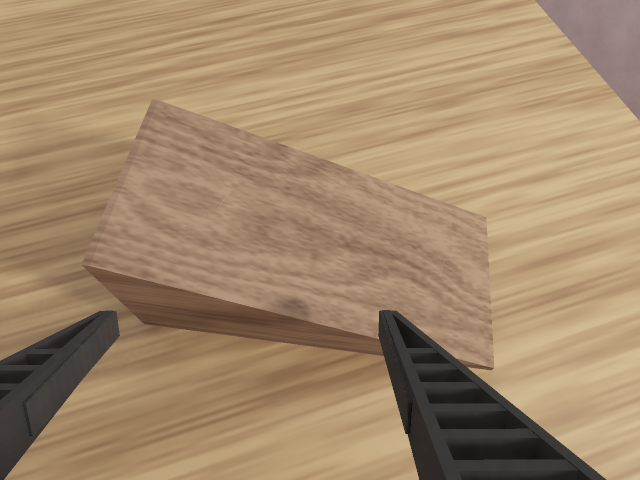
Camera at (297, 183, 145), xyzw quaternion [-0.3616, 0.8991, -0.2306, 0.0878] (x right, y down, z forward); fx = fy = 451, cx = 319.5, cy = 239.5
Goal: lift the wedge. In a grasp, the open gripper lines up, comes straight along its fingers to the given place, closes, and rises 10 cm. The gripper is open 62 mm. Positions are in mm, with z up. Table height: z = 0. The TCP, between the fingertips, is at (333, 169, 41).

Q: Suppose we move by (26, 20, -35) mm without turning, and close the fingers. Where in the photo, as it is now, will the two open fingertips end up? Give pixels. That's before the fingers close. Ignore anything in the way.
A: (59, 348) and (260, 348)

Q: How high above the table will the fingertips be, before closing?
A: 6 mm

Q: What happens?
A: The fingers miss it, and close on air.
